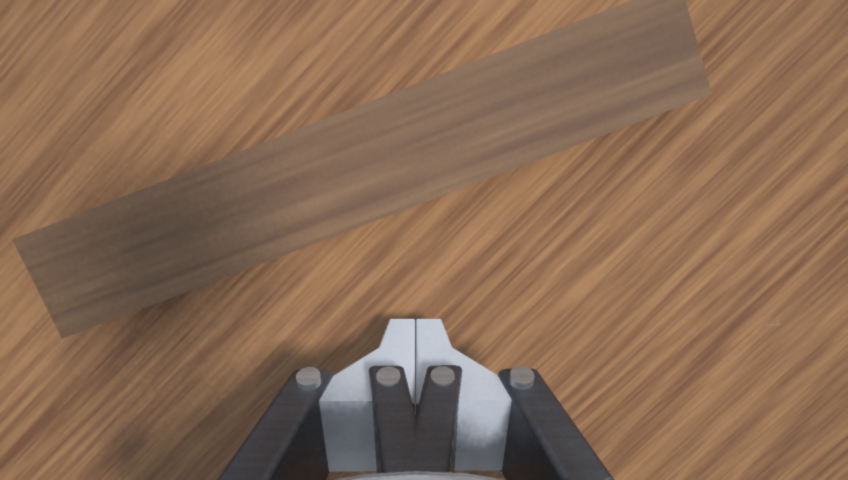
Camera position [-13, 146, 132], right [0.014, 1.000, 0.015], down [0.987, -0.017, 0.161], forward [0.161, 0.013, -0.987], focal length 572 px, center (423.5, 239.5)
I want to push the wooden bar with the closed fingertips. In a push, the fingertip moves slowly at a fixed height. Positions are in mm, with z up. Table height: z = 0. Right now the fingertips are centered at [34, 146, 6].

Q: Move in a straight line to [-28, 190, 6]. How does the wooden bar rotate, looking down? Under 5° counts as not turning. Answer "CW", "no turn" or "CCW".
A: CCW

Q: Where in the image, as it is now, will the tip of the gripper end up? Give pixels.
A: [616, 71]
